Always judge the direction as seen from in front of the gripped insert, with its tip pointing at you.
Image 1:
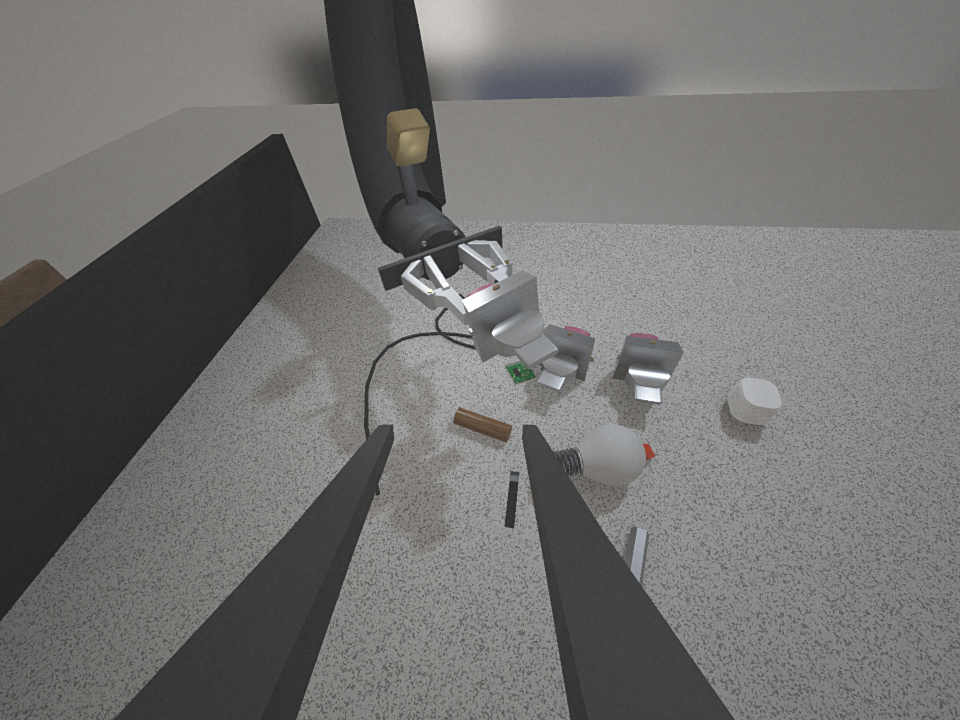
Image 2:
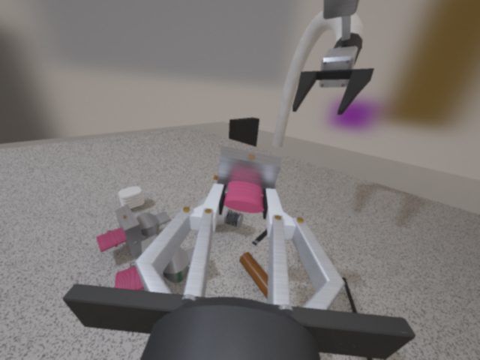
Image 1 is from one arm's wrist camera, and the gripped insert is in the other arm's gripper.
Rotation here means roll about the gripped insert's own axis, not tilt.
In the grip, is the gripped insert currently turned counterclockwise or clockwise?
counterclockwise
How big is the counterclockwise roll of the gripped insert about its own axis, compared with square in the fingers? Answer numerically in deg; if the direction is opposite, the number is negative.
6
